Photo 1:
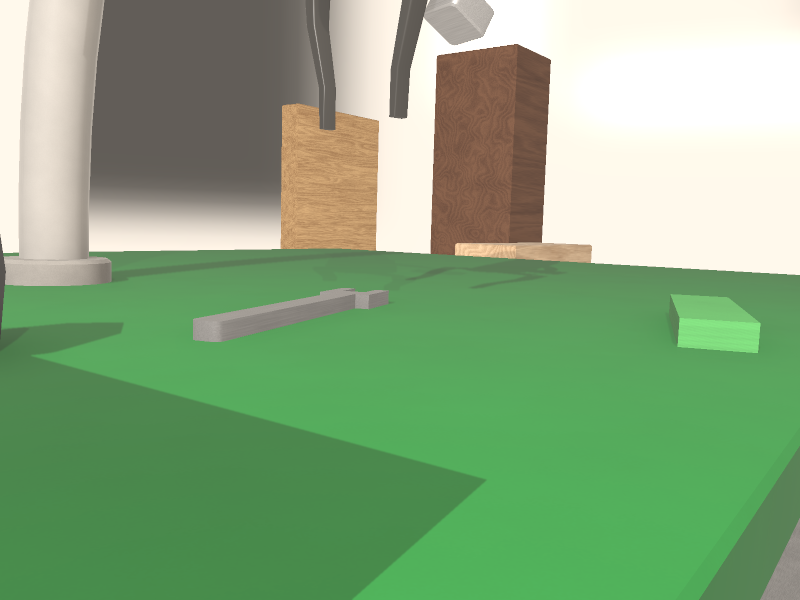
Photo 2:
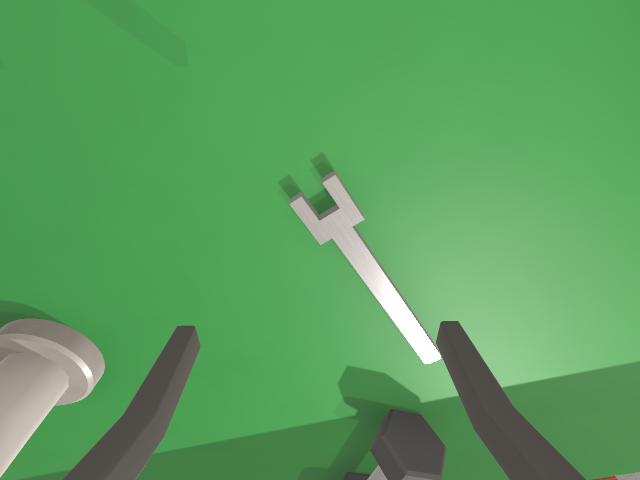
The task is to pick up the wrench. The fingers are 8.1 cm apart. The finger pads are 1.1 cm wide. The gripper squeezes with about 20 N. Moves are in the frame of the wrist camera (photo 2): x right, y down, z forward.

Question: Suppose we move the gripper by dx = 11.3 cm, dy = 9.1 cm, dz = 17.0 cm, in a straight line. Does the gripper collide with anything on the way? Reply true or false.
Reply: false

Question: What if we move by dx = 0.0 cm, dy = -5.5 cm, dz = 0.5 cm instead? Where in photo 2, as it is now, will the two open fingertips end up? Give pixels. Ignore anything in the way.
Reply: [203, 176] and [432, 173]

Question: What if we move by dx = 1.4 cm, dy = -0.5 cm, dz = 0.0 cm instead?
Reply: [239, 321] and [479, 317]

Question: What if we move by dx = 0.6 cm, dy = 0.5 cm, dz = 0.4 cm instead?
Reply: [220, 349] and [451, 345]

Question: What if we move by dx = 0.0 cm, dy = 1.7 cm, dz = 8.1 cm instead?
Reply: [251, 323] and [387, 321]
